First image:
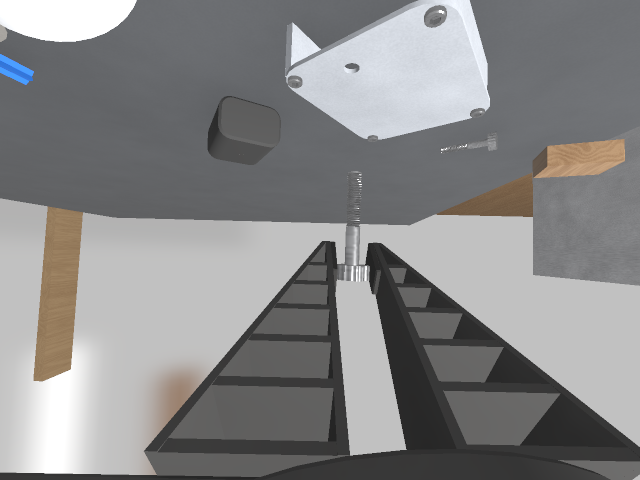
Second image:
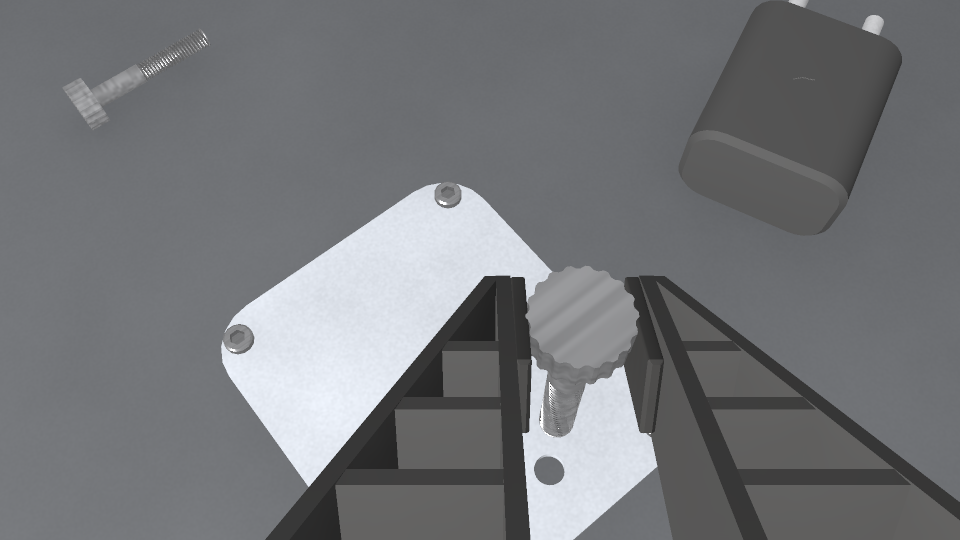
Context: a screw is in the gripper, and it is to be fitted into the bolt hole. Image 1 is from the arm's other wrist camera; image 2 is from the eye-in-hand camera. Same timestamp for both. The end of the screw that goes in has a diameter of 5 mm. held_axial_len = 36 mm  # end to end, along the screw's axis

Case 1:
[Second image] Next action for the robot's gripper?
Shift the screw 1.9 mm to the right and 2.0 mm toward the top of the picture. Then guide it straight in.
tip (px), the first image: (354, 172)
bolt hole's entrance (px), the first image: (351, 68)
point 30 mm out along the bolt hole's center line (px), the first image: (349, 151)
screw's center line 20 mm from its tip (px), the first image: (352, 231)
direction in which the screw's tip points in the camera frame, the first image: [0.03, -1.00, 0.02]
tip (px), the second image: (556, 421)
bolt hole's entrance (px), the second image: (549, 469)
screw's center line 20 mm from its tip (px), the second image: (568, 370)
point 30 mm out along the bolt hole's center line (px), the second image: (563, 423)
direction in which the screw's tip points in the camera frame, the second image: [0.00, 0.46, 0.89]
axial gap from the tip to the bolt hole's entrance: 38.0 mm
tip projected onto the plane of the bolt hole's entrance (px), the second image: (539, 480)
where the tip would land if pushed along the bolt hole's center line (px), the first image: (357, 65)
